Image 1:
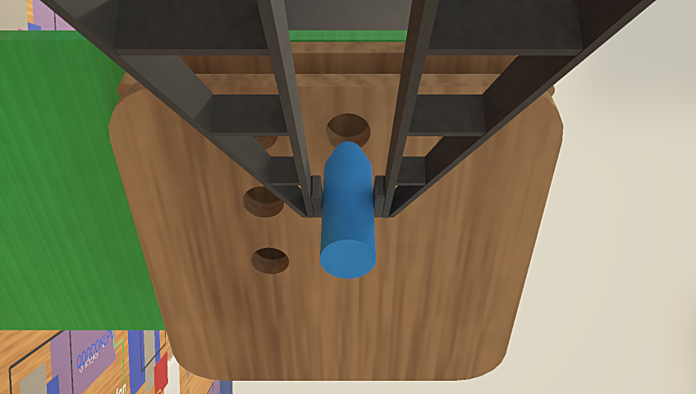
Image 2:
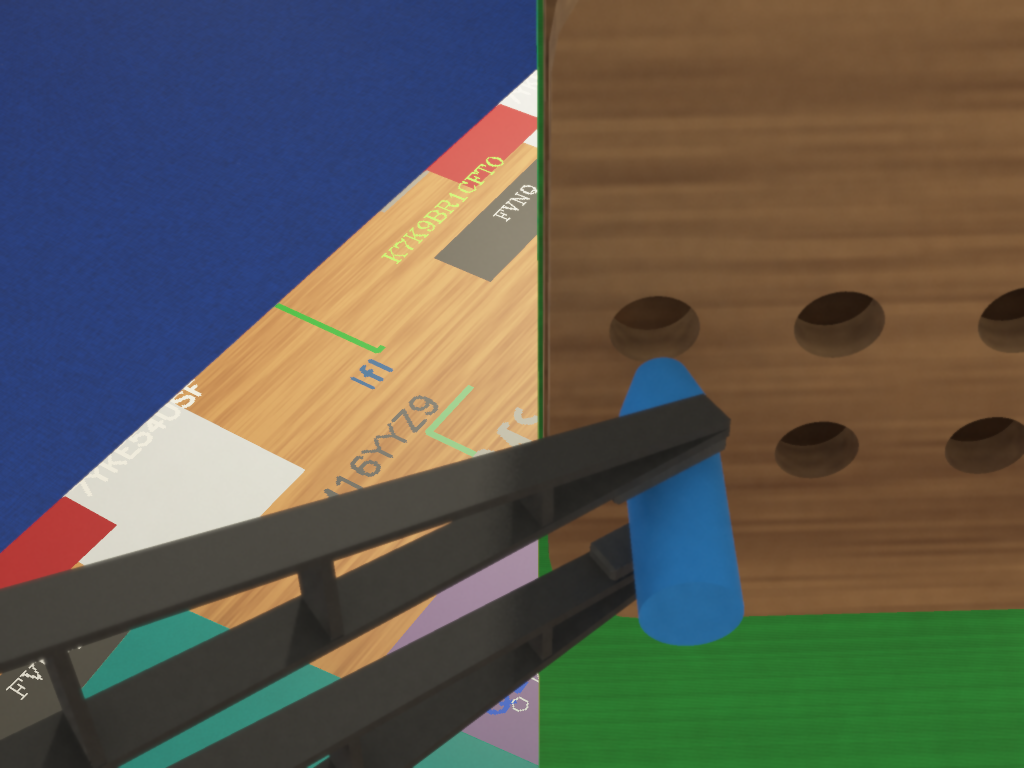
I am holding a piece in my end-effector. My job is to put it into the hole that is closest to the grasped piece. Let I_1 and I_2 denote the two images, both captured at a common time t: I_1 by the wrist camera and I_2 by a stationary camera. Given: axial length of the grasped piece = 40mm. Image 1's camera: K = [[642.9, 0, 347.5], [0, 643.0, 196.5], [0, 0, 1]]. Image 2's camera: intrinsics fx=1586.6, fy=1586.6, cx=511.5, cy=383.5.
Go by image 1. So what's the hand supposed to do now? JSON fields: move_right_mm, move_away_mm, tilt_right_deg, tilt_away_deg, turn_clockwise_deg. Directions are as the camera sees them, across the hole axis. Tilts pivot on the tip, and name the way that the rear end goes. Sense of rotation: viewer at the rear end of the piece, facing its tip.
{"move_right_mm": 0.0, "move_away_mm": -0.1, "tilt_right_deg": 0, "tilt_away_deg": 0, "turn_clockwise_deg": 0}
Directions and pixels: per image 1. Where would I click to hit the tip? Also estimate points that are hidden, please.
(348, 152)
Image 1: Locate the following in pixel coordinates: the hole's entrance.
(347, 132)
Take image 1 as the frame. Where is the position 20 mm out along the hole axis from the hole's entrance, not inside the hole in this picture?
(347, 177)
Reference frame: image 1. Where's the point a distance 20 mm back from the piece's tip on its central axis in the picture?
(348, 201)
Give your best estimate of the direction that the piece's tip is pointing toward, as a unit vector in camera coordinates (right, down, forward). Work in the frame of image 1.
[0.00, -0.65, 0.76]
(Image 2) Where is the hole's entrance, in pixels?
(654, 329)
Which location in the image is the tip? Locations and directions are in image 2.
(660, 376)
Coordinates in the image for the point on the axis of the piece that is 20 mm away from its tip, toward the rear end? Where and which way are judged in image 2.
(675, 487)
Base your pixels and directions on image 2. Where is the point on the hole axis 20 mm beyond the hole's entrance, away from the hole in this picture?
(667, 434)
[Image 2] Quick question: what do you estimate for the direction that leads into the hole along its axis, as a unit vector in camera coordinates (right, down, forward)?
[-0.02, -0.71, 0.71]
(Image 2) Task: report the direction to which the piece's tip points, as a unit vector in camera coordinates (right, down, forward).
[-0.02, -0.71, 0.71]
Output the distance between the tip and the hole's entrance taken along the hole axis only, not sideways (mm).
9
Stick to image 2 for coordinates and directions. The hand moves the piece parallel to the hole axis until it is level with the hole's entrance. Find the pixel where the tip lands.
(655, 329)
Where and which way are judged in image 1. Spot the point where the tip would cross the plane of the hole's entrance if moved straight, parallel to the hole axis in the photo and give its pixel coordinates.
(348, 132)
